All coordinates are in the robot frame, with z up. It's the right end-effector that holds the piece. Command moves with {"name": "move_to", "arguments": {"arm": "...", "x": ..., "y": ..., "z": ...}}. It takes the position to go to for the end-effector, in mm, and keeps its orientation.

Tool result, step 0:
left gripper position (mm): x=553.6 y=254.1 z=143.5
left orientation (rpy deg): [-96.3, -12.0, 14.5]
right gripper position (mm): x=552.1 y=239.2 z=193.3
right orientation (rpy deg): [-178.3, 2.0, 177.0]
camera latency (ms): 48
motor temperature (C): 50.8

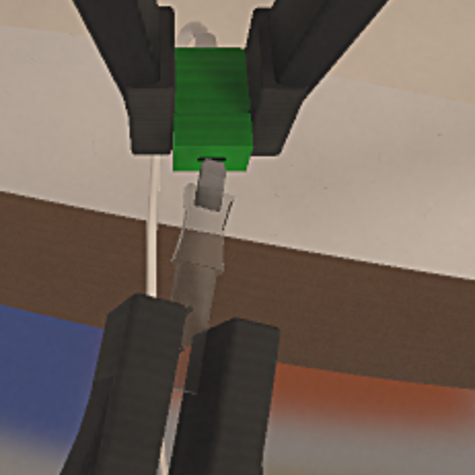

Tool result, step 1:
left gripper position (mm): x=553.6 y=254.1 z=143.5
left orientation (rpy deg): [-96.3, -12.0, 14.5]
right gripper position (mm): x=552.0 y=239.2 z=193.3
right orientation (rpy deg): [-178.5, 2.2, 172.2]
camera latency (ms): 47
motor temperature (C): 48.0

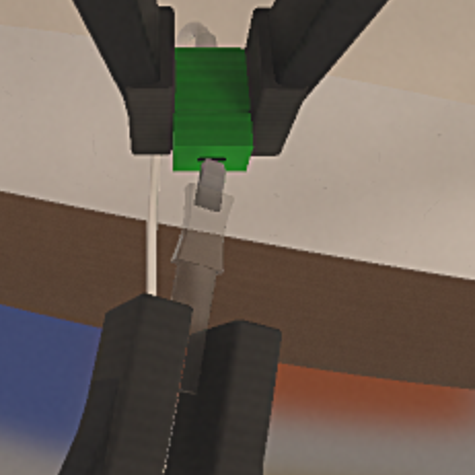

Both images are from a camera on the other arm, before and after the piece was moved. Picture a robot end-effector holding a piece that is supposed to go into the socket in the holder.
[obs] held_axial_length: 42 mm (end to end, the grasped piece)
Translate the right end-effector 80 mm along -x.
{"name": "move_to", "arguments": {"arm": "right", "x": 472.0, "y": 239.2, "z": 193.3}}

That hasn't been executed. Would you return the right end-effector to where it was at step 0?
{"name": "move_to", "arguments": {"arm": "right", "x": 552.1, "y": 239.2, "z": 193.3}}
